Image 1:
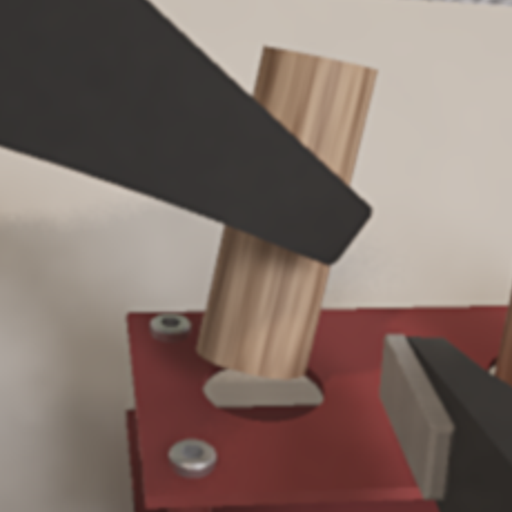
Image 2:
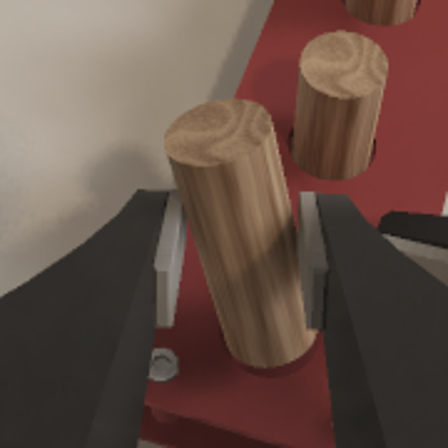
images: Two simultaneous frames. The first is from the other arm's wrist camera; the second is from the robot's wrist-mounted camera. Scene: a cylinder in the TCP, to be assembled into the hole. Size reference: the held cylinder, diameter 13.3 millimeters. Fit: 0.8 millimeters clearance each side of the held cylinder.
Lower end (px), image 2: (271, 331)
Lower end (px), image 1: (250, 360)

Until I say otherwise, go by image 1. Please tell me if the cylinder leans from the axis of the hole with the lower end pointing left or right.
Left

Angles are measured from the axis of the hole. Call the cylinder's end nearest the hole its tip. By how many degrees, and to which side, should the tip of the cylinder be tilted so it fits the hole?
8° to the right
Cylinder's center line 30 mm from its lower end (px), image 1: (308, 112)

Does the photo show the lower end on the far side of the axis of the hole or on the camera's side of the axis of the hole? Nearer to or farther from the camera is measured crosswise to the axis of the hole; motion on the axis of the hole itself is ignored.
Camera's side

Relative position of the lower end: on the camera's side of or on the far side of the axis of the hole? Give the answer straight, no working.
Camera's side
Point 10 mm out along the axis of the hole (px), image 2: (272, 299)
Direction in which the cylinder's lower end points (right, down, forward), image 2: [0.19, 0.75, 0.63]
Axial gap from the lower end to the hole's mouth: 4 mm
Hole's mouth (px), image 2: (270, 330)

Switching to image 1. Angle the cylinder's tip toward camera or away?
away

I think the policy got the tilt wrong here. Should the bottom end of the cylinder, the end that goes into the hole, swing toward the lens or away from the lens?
away
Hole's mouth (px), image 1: (263, 386)
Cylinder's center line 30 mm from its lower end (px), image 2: (228, 170)
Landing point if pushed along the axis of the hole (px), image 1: (248, 389)
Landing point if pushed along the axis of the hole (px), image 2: (270, 343)

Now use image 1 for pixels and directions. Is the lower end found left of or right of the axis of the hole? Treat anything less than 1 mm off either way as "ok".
Left

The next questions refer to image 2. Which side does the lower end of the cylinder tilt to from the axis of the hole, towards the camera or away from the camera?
Towards

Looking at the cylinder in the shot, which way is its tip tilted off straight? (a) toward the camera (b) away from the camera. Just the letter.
a

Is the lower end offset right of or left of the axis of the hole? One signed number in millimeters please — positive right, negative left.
0
